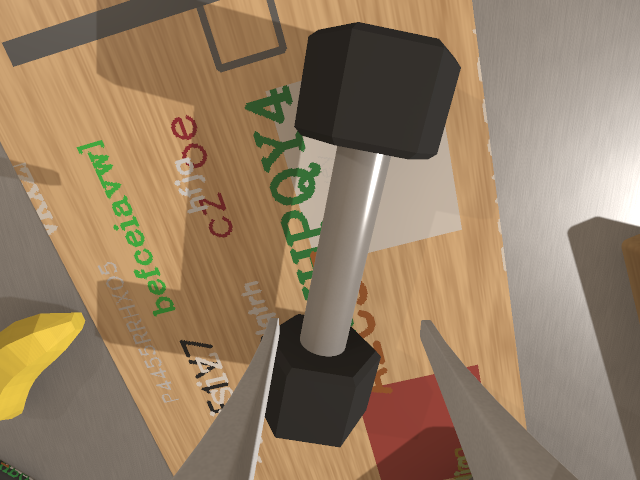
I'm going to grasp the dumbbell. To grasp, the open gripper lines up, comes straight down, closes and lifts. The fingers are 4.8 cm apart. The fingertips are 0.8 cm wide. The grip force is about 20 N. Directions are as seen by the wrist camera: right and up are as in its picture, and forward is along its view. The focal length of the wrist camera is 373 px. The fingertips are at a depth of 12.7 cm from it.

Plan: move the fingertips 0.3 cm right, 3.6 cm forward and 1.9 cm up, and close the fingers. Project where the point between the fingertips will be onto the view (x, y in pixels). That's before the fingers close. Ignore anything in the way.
(349, 264)

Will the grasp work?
No

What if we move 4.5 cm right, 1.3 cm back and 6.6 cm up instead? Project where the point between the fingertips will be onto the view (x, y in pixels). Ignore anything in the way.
(500, 121)

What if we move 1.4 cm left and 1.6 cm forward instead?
(311, 317)
